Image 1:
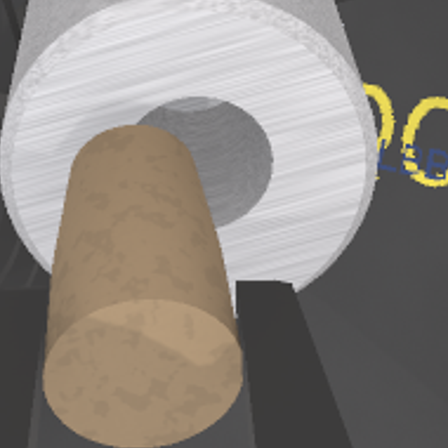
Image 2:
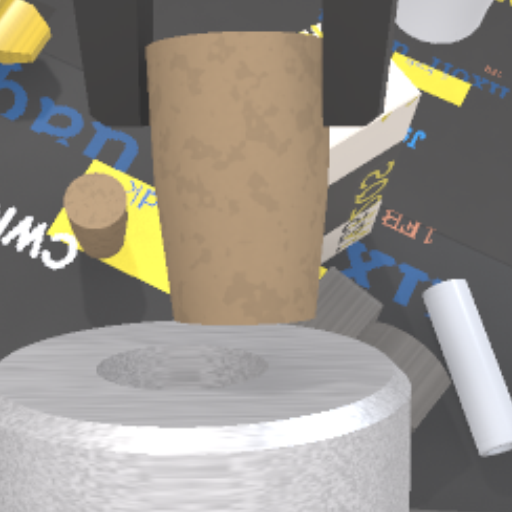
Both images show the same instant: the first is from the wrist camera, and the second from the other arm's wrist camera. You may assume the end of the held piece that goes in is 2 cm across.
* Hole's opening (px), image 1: [196, 164]
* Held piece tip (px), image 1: [133, 176]
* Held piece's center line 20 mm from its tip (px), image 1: [139, 295]
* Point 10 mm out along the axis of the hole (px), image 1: [200, 209]
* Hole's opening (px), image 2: [182, 365]
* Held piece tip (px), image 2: [244, 317]
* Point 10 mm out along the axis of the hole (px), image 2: [181, 284]
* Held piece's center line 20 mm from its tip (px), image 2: [240, 143]
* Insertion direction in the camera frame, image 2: [0.01, 0.99, 0.13]
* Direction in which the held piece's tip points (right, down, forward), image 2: [0.03, 1.00, 0.00]
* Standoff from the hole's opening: 7.0 mm
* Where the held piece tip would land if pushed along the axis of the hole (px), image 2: [245, 377]
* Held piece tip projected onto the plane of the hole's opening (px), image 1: [133, 146]
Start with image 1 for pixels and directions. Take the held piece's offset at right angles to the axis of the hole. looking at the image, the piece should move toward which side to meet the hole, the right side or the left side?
the right side
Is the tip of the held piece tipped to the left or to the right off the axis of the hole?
Left
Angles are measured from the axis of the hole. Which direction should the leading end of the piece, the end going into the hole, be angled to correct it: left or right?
right
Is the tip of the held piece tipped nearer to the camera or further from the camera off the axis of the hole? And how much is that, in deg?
7° nearer
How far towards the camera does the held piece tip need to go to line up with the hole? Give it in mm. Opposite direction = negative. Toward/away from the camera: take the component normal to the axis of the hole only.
-3.2
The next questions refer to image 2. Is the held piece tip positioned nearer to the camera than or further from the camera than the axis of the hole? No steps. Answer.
Nearer
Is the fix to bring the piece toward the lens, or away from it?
Away from the lens, 5.3 mm.
